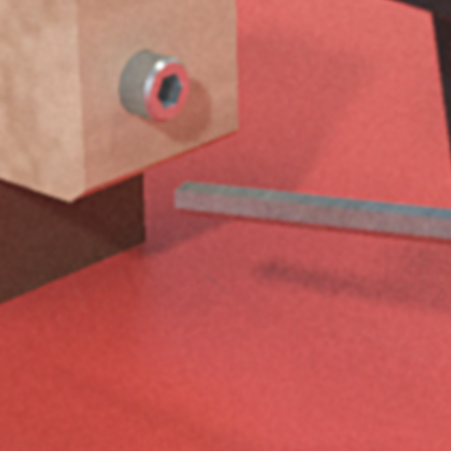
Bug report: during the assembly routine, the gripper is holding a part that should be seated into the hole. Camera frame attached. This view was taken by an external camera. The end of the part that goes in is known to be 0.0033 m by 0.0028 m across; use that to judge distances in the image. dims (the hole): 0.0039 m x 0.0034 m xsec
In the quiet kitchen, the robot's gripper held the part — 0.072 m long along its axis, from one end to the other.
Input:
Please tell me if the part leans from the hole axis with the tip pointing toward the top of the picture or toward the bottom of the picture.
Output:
Down
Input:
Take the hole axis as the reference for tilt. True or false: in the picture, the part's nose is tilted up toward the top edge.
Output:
False
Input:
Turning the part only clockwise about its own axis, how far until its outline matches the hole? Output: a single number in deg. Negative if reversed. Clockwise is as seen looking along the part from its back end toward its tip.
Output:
17
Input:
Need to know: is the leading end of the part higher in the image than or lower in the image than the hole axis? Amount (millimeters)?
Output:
9.6 mm lower
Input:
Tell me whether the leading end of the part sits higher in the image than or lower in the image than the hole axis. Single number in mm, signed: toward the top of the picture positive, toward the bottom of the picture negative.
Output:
-9.6
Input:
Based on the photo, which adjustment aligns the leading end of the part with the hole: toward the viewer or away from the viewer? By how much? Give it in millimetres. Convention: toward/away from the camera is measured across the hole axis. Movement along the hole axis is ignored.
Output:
4.7 mm away
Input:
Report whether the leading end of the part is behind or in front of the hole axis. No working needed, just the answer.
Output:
In front
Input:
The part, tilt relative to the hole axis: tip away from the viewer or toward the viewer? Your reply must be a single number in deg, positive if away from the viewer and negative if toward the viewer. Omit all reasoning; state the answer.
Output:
4
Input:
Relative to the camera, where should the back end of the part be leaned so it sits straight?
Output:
Away from the camera
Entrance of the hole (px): [169, 90]
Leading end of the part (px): [183, 198]
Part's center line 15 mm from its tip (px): [300, 210]
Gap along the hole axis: 9.7 mm
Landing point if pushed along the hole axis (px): [112, 174]
